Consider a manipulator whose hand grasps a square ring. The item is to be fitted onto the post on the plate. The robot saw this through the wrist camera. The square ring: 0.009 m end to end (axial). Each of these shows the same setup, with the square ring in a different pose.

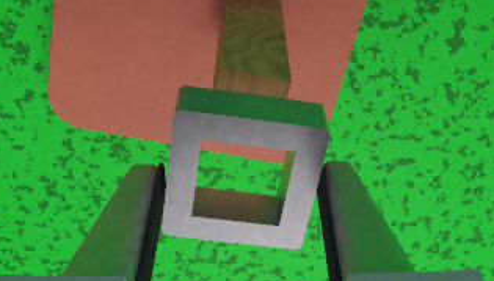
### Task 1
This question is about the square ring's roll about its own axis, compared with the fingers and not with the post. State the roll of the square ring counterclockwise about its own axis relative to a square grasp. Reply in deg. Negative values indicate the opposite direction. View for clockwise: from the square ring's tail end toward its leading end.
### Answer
-10
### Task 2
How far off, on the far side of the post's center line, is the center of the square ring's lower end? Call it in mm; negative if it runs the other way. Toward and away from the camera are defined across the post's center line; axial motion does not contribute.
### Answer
5.7
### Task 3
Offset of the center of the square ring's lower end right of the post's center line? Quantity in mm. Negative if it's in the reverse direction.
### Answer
-1.1
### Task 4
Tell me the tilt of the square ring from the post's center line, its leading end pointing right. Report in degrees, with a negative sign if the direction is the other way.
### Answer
-1
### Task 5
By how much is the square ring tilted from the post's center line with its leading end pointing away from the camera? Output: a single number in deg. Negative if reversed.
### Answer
0

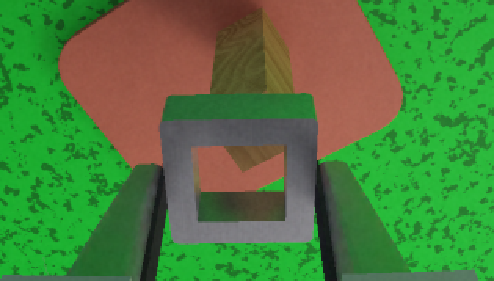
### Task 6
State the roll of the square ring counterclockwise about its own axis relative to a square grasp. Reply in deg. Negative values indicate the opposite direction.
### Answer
0
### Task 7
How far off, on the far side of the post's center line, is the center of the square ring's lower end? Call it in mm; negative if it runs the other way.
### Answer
0.3
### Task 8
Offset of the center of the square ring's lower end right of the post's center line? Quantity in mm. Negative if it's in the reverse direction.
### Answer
-2.3
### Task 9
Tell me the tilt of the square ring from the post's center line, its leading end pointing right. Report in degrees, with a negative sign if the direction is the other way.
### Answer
0
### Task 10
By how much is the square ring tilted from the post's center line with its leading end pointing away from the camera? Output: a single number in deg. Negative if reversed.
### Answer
0
